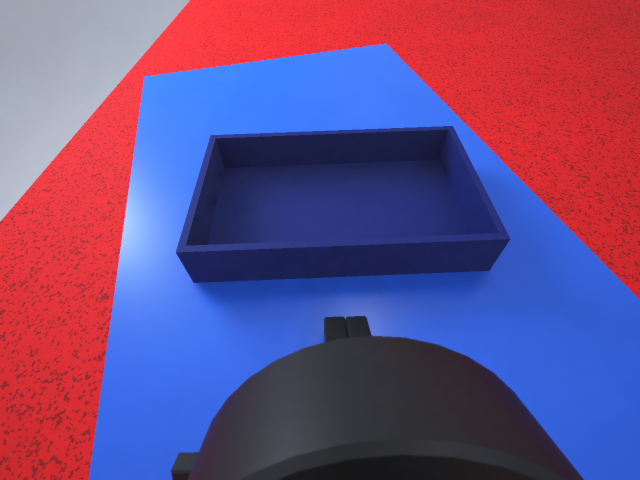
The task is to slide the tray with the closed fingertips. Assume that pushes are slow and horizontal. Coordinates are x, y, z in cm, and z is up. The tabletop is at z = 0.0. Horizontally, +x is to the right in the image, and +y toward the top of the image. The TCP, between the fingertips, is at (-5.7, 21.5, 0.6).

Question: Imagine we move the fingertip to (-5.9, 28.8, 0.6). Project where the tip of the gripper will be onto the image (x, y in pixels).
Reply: (335, 213)

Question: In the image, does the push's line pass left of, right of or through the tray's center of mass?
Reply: Through it

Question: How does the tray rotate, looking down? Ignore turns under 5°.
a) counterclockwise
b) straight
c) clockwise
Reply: b
